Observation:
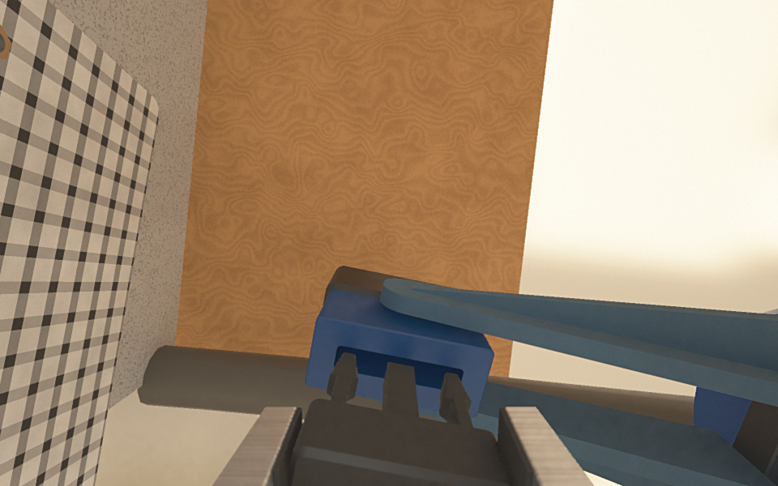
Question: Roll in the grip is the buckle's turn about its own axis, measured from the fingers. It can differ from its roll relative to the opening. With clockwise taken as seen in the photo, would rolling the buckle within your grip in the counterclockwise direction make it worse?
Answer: No

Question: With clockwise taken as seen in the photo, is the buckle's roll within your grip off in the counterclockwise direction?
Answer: No

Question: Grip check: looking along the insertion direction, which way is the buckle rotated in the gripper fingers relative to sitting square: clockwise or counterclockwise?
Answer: Clockwise
